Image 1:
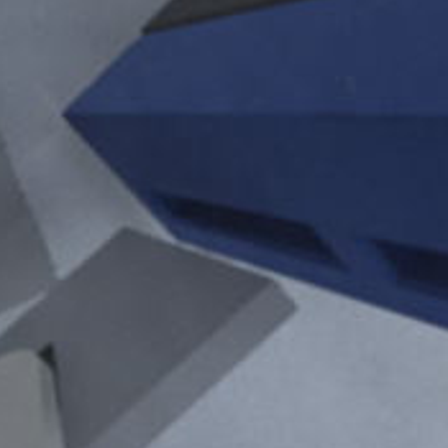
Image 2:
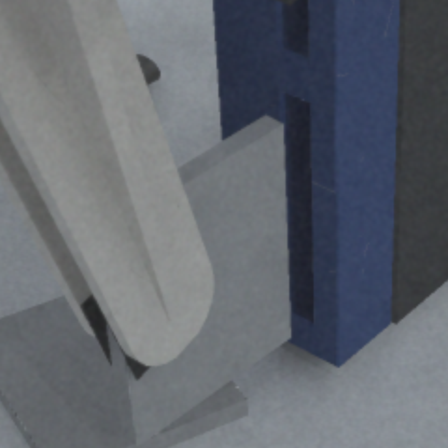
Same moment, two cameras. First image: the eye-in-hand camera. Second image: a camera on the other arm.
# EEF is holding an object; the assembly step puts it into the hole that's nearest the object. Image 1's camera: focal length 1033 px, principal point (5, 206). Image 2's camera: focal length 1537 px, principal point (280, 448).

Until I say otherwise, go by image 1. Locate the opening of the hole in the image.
(225, 222)

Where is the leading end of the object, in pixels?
(196, 259)

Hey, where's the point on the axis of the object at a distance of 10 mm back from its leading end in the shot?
(129, 319)

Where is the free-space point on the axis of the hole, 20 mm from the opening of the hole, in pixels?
(99, 349)

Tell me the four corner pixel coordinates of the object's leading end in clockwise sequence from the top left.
(124, 225), (275, 278), (299, 308), (142, 247)

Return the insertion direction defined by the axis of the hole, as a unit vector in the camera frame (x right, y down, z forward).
[0.71, -0.70, 0.09]

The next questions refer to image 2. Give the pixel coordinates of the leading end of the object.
(279, 232)

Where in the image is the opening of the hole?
(297, 216)

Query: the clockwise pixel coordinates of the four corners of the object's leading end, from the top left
(266, 114), (284, 123), (291, 337), (276, 327)

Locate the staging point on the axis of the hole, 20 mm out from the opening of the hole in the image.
(218, 275)

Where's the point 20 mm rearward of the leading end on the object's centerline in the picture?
(192, 289)

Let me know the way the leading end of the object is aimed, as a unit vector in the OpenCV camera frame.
[0.69, -0.53, 0.50]

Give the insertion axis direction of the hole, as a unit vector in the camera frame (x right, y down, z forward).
[0.64, -0.55, 0.53]

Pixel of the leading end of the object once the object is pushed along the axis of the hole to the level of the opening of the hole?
(300, 216)

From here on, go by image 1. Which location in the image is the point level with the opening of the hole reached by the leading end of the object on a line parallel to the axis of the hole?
(229, 226)

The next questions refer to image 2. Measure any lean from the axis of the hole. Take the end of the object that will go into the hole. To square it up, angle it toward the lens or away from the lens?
Away from the lens

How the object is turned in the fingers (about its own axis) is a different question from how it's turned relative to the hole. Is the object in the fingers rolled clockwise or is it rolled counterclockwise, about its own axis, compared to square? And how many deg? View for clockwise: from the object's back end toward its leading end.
0°

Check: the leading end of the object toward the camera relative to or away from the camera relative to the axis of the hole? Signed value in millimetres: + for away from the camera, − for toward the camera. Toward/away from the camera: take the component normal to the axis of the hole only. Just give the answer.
-1

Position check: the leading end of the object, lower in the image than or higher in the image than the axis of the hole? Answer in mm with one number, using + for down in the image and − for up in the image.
0

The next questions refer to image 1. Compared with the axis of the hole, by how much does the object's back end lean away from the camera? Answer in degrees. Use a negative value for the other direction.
-1
